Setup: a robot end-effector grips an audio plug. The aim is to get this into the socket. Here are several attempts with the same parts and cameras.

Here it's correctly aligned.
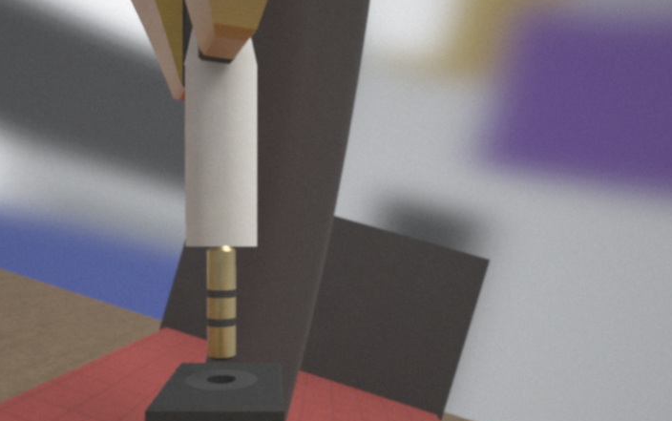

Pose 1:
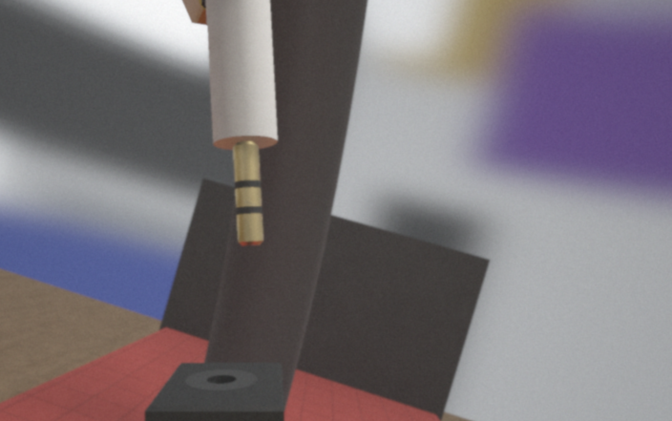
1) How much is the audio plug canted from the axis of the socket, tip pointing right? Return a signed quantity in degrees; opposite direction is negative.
3.0
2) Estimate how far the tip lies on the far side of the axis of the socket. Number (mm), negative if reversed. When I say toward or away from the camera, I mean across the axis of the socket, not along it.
6.0
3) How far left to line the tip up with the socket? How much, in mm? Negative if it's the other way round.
3.8
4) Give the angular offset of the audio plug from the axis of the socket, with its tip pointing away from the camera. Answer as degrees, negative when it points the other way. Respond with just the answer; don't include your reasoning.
-1.2
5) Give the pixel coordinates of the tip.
(251, 245)
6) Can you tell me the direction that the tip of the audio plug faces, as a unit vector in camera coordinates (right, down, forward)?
[0.05, 1.00, 0.00]

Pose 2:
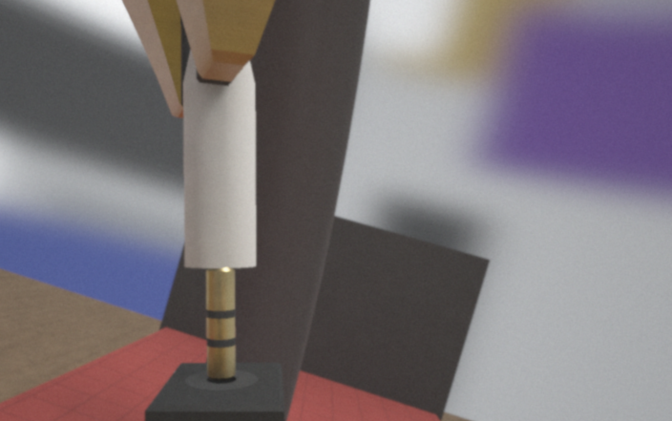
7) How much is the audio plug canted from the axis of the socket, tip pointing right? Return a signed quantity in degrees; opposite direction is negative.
0.3
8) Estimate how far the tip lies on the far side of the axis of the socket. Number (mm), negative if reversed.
0.0
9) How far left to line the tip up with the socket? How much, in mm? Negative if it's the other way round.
0.0
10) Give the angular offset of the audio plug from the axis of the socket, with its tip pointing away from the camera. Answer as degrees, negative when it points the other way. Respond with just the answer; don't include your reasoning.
0.0
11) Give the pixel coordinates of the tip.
(221, 378)
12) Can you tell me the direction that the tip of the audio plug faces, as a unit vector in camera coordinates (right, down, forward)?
[0.00, 1.00, 0.02]

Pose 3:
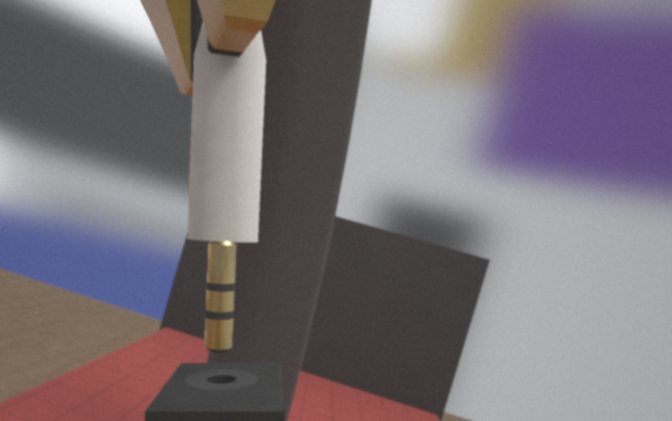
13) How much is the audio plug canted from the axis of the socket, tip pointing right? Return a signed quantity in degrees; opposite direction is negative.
-2.4
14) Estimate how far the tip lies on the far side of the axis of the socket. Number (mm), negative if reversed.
1.3
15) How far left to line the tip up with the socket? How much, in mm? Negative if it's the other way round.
-0.4
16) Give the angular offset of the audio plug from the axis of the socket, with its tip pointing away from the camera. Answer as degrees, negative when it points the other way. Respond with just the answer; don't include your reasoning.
2.3
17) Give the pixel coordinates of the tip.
(218, 350)
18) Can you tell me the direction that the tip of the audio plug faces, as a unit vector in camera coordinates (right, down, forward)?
[-0.05, 1.00, 0.05]
